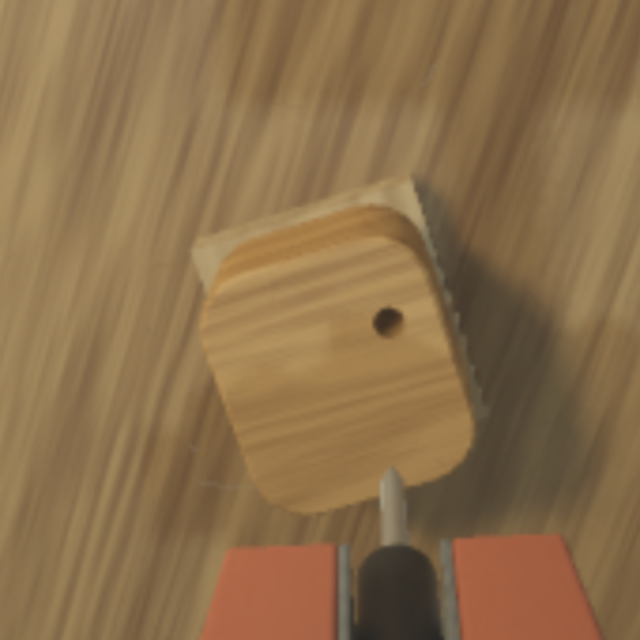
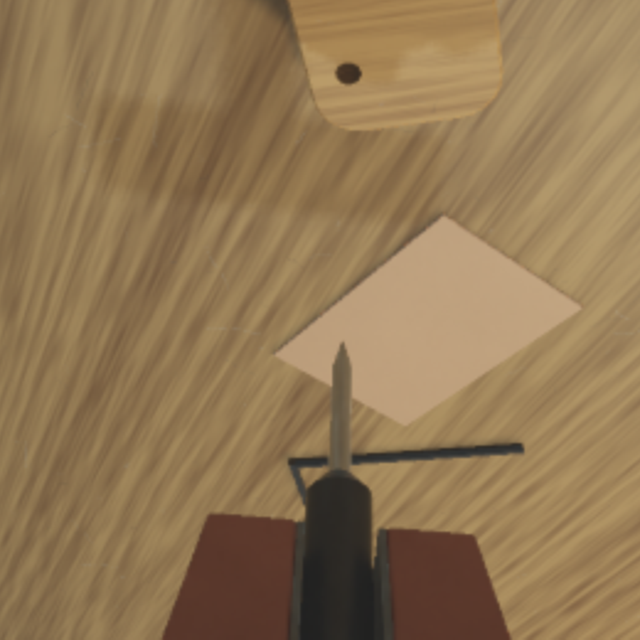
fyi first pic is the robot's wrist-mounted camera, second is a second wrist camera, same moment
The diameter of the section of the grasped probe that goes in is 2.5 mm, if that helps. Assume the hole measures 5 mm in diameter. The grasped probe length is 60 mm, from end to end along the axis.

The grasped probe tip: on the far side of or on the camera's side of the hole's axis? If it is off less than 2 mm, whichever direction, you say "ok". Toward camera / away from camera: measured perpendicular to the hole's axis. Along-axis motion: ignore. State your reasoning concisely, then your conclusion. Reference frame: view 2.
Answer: View 2: tip at (342, 342), hole at (348, 73)
View 1: tip at (391, 466), hole at (388, 322)
Let g be the gap along the axis, d the offset away from view 2's camera, and s the offset to the right in view 2
s ≈ 0.1 mm
In view 2 it looks 35.1 mm out along the axis: 0.54 g + 0.84 d = 35.1
In view 1 it looks 14.7 mm out along the axis: 0.39 g - 0.92 d + 0.05 s = 14.7
Solving: g = 54.1 mm, d = 7.0 mm
So: Far side
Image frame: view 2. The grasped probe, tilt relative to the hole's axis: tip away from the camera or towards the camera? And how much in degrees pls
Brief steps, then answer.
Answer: If it were straight, the grasped probe would be seen about 52° from end-on
It's seen about 52° from end-on
Its tail end leans 52 - 52 = 0°
So: 0°
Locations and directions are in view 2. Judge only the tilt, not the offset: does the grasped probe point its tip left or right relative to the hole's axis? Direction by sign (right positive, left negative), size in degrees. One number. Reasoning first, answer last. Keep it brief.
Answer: Tip at (342, 342)
30 mm back along its center line: (336, 607)
If it were straight, that would be at (336, 607)
The difference has a component of 0.0 px left
At about 10.43 px/mm, that's 0.0 / 10.43 = 0.0 mm
Its tail end leans asin(0.0 / 30) = 0° that way
So: 0
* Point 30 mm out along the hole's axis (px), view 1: (393, 416)
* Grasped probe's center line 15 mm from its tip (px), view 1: (395, 551)
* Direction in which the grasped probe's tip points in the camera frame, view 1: [-0.01, -0.18, 0.98]
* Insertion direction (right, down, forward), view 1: [-0.01, -0.18, 0.98]
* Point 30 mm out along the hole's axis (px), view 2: (345, 178)
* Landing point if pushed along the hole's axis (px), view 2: (348, 104)
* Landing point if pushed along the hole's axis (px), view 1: (383, 280)
